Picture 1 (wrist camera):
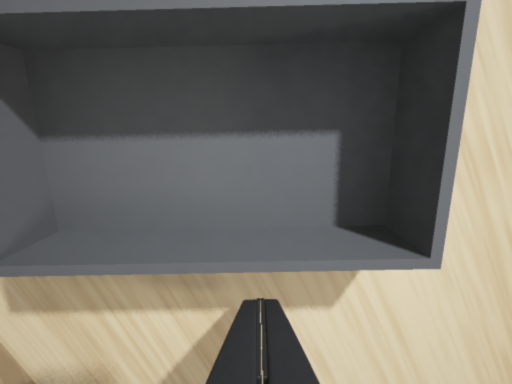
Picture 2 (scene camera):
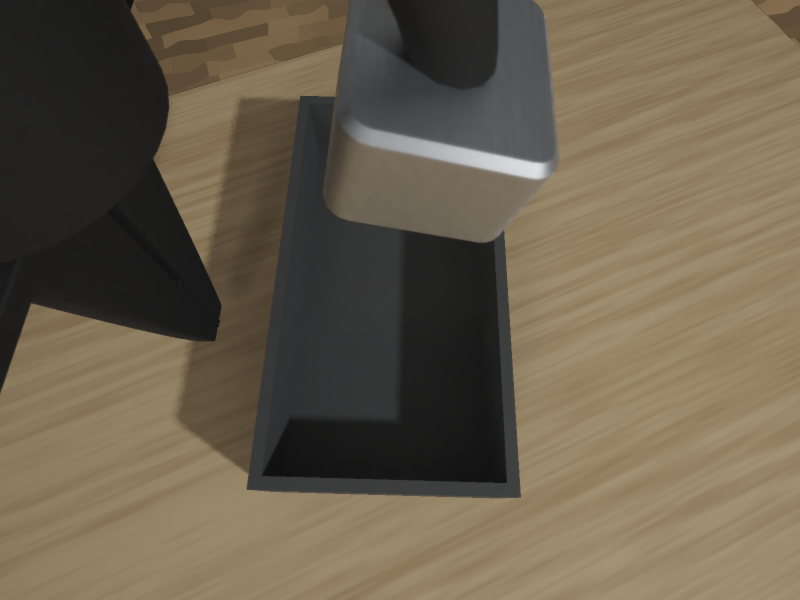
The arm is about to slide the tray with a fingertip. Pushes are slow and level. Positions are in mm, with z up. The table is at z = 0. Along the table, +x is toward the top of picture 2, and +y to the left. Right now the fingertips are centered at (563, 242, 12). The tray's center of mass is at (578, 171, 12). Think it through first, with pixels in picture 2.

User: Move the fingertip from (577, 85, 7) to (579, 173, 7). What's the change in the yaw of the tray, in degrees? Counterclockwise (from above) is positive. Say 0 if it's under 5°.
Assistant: Center of mass: (392, 288)
Path: (597, 297) to (385, 290)
Looking along the push, its line passes 1 mm right of the center of mass.
That leaves almost no lever to turn it.
Answer: 0
